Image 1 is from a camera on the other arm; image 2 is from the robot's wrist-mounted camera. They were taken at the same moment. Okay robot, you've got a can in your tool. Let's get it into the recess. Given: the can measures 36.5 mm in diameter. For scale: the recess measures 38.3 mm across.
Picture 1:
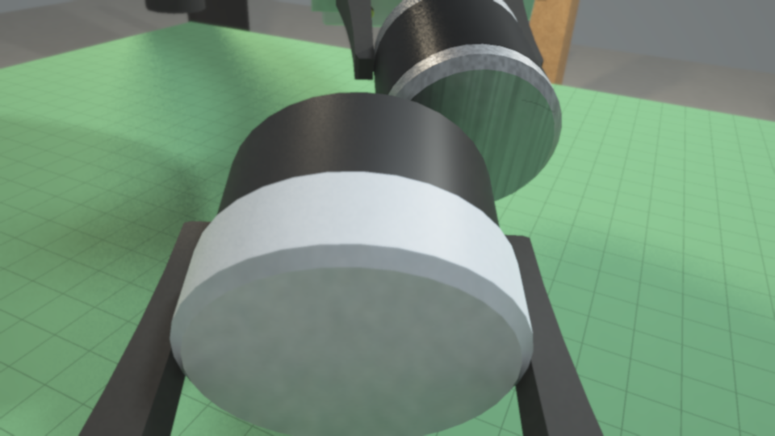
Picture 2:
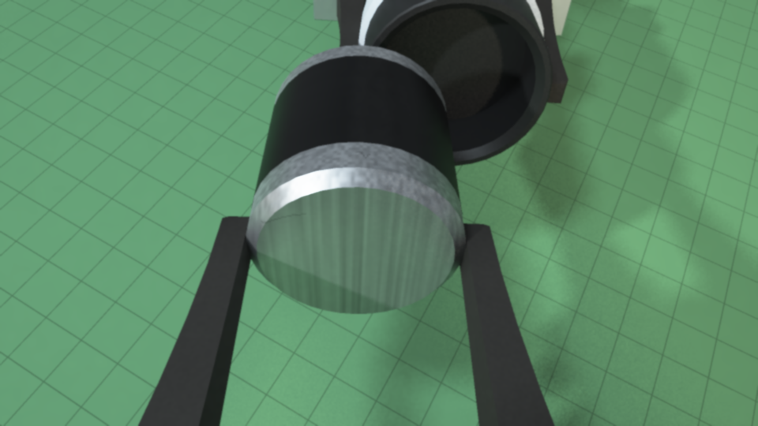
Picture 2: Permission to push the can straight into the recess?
Not yet. Tilt the can's tail end 2.4° to the left and 3.5° nearer to the camera, pivoting on its leading end. Move the can 0.021 m to the right and 0.003 m further from the camera. Then push it straight in.
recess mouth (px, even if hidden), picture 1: (360, 201)
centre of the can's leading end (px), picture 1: (471, 144)
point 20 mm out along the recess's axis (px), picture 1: (363, 132)
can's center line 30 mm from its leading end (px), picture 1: (450, 71)
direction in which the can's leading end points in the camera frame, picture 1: [0.05, 0.67, -0.74]
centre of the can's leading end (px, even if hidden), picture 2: (360, 118)
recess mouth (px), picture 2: (454, 91)
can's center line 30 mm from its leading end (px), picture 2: (357, 220)
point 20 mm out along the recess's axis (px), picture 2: (460, 139)
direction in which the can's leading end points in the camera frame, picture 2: [0.00, -0.72, 0.70]
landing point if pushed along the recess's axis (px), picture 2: (365, 80)
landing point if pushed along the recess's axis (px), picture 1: (481, 202)
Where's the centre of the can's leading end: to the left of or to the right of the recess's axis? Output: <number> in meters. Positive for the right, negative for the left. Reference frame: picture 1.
0.021
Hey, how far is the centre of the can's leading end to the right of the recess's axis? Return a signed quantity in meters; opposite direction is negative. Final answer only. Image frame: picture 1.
0.021
